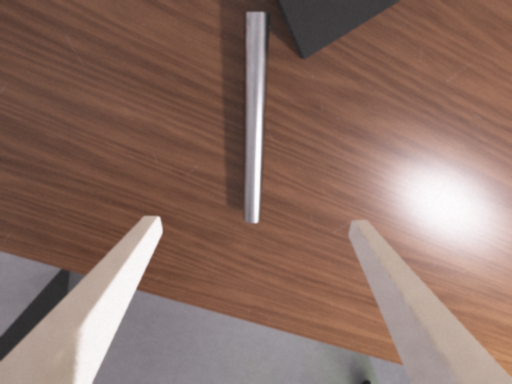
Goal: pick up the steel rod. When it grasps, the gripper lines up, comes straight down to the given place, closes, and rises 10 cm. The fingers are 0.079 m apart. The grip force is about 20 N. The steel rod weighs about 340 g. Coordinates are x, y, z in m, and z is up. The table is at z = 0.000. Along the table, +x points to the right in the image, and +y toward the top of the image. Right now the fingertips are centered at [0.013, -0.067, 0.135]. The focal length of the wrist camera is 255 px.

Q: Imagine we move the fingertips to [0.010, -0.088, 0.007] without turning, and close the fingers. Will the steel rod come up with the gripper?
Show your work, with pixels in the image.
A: Open fingertips: [209, 157] and [296, 158]
Their height above the table: 0.007 m
Way in: clear.
The fingers overlap it by 0.012 m from their tips.
Width at the pads: 0.017 m
Once gripped, the pads press on it head-on.
Weight: about 340 g
Center of mass: [254, 135], 0.021 m horizontally from the middle of where it's gripped
The pads can hold that.
Answer: Yes.
